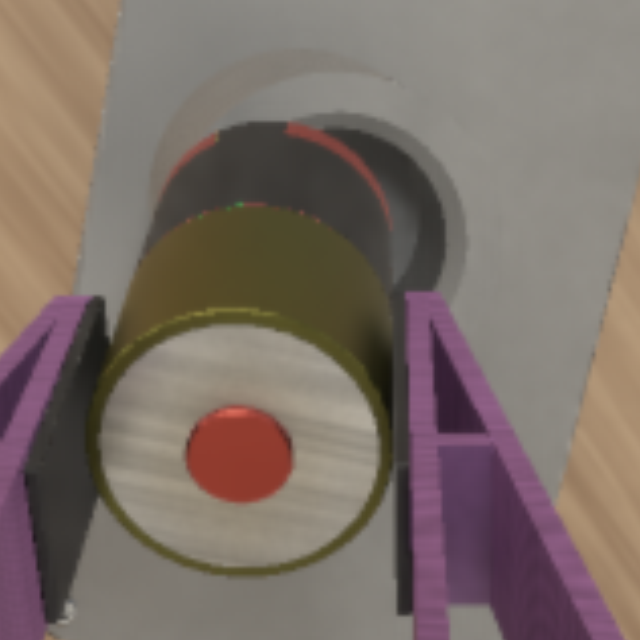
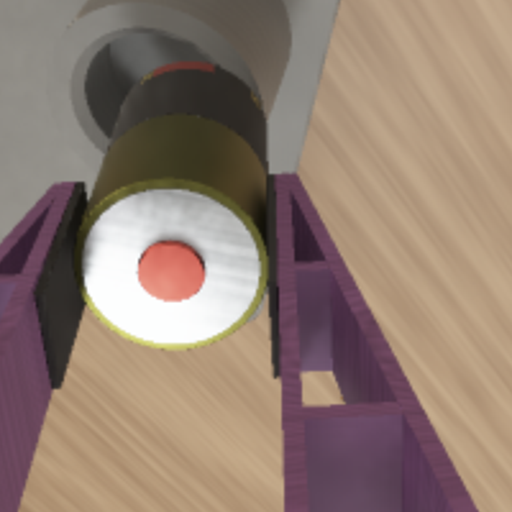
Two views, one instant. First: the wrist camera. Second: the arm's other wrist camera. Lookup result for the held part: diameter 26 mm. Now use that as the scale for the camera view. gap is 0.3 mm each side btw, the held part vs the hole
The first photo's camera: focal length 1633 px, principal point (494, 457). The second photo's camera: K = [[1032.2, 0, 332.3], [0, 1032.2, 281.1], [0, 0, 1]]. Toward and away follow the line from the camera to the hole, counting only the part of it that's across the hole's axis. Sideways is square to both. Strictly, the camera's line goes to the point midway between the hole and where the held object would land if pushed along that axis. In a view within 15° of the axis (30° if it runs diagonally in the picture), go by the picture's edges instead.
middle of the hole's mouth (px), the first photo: (337, 247)
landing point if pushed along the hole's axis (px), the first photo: (270, 227)
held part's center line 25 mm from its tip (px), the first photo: (259, 327)
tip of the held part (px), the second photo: (193, 132)
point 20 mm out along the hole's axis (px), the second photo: (122, 169)
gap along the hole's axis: 3 mm
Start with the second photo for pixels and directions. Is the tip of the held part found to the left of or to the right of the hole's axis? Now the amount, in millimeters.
8 mm right
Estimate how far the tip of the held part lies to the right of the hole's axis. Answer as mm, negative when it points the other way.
8
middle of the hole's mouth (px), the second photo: (154, 107)
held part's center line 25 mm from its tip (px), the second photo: (184, 191)
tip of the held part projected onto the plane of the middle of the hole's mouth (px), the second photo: (197, 123)
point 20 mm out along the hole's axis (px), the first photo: (369, 285)
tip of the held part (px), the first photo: (274, 232)
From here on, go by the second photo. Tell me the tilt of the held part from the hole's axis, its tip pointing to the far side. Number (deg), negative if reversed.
14
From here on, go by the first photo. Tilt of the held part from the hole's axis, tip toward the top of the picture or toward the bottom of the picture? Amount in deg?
10 deg up
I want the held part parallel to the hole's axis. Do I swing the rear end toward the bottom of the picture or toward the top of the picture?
up
